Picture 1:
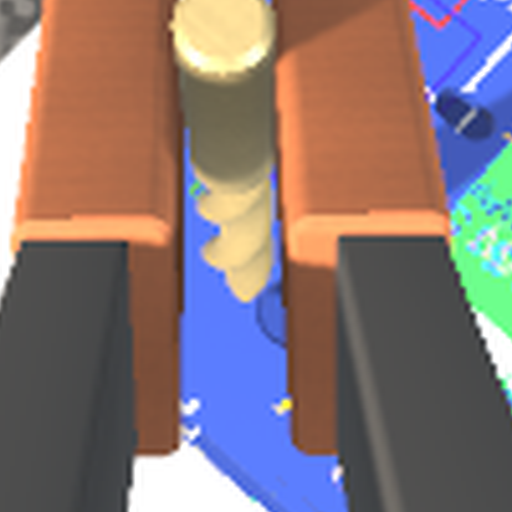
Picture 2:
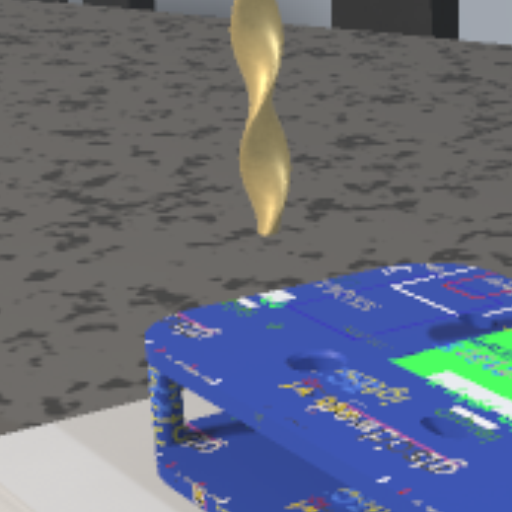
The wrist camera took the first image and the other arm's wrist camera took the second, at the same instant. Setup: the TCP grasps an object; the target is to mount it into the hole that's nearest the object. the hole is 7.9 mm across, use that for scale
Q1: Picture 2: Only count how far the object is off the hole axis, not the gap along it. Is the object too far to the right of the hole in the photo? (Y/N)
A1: N
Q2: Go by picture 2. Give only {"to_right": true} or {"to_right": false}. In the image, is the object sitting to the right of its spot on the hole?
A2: {"to_right": false}
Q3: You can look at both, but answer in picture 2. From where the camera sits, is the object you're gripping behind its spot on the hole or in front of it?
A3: Behind
